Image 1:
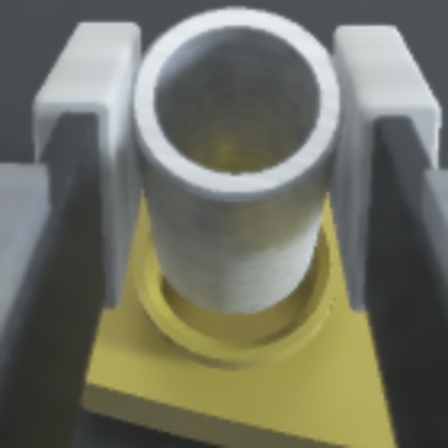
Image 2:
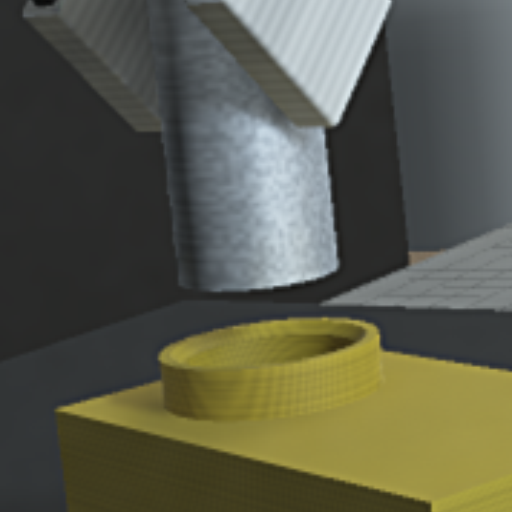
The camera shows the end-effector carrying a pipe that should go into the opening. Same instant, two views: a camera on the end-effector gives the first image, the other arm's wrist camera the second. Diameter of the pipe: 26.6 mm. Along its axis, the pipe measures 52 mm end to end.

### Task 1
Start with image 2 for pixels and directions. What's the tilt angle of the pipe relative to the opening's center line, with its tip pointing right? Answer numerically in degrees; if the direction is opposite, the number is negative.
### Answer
0

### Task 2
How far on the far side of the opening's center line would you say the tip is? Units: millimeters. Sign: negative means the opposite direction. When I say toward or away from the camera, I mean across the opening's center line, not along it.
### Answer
0.4

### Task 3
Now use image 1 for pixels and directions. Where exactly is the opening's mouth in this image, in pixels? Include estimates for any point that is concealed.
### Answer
(236, 259)

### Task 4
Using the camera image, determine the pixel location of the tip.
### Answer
(233, 237)

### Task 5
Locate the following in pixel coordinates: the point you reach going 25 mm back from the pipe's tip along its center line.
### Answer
(235, 181)

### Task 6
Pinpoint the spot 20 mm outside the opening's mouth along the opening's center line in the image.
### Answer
(237, 221)

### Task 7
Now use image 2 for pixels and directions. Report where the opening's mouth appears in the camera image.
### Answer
(268, 343)

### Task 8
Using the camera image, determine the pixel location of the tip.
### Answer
(258, 274)

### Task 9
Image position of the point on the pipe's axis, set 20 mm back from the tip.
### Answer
(245, 156)

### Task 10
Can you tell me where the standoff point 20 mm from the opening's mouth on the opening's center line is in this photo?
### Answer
(255, 226)

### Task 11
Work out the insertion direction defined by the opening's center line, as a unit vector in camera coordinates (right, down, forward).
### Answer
[0.11, 0.99, 0.11]

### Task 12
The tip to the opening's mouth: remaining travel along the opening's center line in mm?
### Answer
11.8 mm

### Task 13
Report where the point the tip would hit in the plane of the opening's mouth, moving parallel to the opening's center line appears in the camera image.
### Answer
(266, 342)

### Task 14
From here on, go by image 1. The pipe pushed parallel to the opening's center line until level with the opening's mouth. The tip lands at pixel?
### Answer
(233, 259)
